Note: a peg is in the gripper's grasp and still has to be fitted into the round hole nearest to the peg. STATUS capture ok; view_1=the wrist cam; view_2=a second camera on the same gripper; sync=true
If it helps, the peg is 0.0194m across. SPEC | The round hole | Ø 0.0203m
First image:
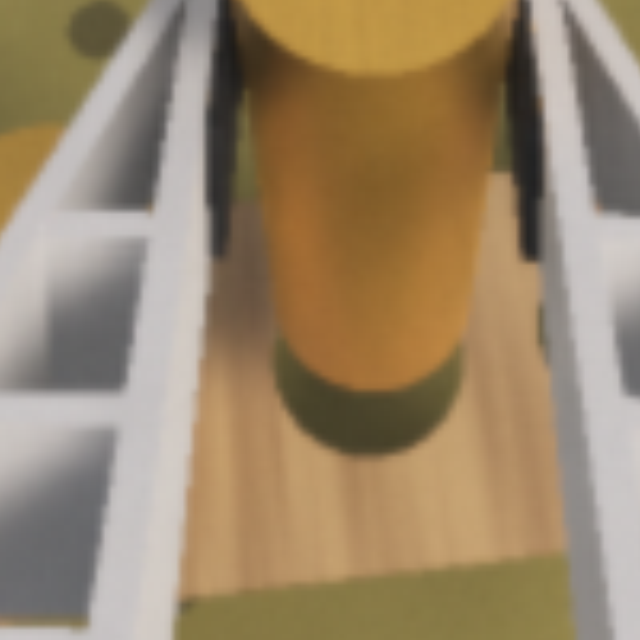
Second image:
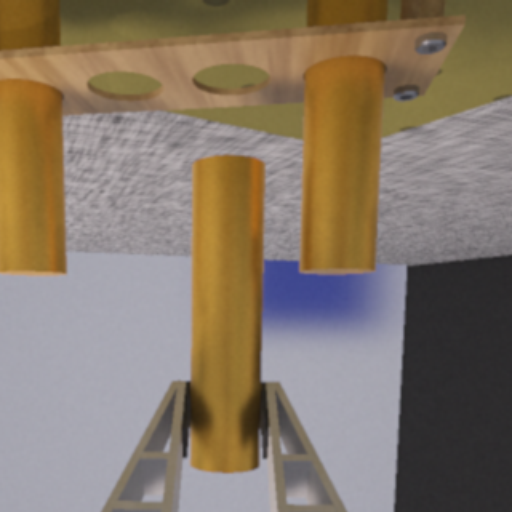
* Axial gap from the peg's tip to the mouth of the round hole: 20.8 mm
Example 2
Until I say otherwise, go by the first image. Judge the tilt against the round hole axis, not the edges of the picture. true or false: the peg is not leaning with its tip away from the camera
false
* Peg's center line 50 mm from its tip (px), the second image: [226, 355]
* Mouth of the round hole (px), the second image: [231, 80]
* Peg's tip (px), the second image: [228, 165]
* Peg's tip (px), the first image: [372, 289]
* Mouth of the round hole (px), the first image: [368, 358]
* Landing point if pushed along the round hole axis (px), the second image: [229, 81]
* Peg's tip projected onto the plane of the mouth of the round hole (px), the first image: [372, 352]
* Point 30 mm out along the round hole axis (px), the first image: [367, 265]
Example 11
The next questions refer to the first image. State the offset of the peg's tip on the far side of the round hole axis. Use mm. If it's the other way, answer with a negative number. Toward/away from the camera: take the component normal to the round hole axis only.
0.7
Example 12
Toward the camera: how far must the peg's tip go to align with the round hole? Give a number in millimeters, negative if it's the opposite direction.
0.7
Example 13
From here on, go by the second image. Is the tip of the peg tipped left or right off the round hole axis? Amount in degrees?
Right, 0.1°
